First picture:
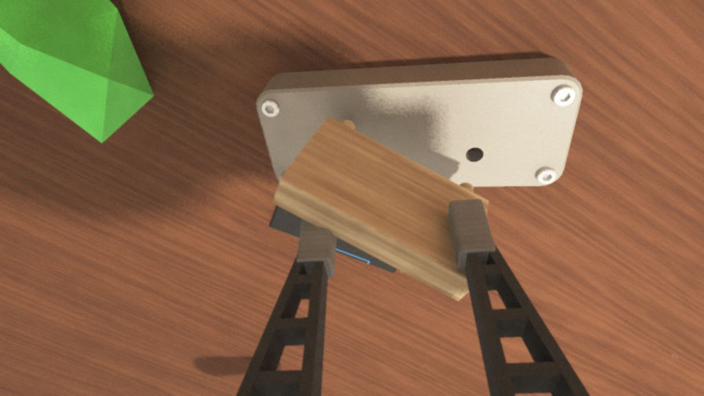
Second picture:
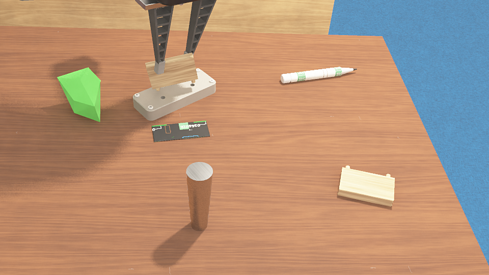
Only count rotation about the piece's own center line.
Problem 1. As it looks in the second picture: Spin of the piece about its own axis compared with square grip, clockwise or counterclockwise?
clockwise
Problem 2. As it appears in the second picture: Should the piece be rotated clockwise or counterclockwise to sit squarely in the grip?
counterclockwise
